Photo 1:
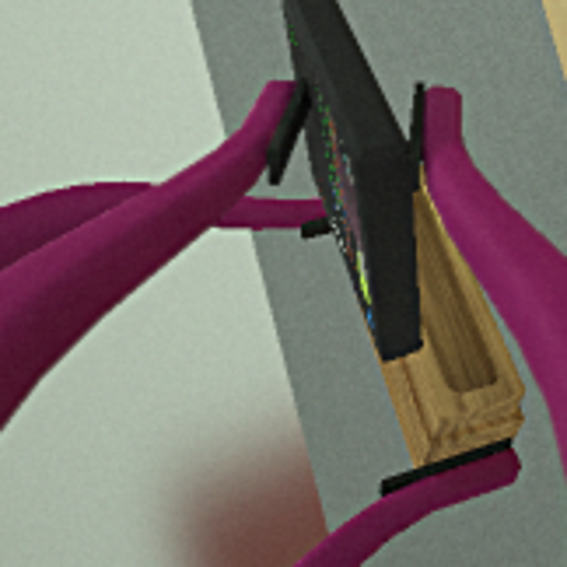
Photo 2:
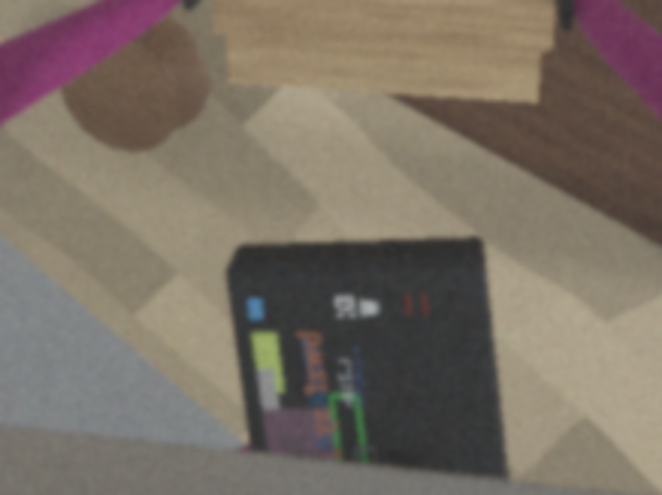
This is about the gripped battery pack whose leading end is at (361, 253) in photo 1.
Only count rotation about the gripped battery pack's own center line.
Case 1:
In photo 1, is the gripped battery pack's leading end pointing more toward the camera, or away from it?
away

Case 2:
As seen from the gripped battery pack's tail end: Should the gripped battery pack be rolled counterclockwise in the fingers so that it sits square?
no

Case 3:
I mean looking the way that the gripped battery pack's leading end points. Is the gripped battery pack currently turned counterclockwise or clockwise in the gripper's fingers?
counterclockwise
